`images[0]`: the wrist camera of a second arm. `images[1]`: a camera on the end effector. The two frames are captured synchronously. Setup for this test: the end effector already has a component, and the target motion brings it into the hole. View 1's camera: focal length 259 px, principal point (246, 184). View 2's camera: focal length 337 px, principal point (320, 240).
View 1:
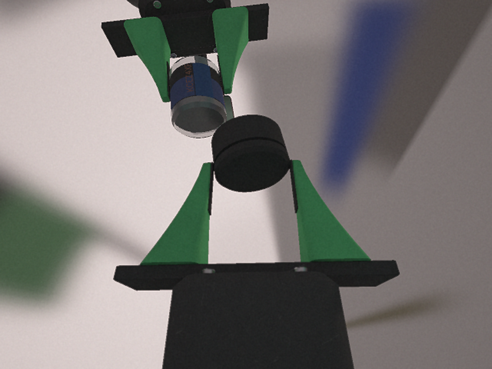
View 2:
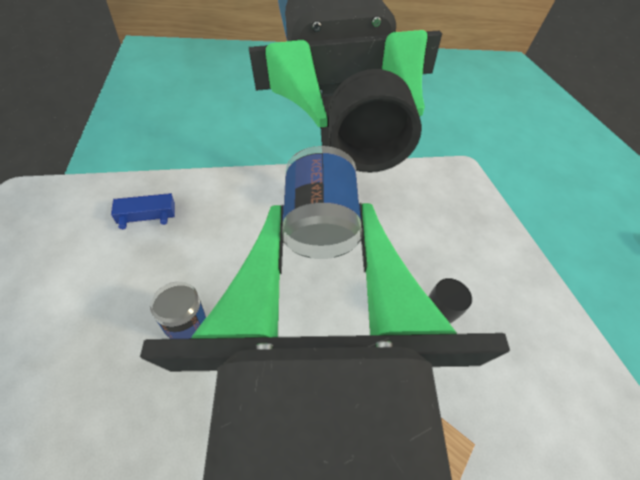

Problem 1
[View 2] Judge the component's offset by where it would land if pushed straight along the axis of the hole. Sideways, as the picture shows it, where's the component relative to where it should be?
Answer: Too far left
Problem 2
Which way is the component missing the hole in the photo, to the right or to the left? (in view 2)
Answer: It's missing it to the left.
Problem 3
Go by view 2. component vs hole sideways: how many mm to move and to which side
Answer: 26.3 mm, right
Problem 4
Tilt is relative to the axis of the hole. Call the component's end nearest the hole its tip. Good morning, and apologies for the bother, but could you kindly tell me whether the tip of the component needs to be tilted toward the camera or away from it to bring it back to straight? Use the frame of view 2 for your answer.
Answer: Away
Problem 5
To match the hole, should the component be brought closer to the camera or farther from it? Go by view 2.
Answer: Closer
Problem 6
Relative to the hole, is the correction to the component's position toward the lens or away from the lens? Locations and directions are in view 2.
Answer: Toward the lens
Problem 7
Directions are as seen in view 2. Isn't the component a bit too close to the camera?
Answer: No
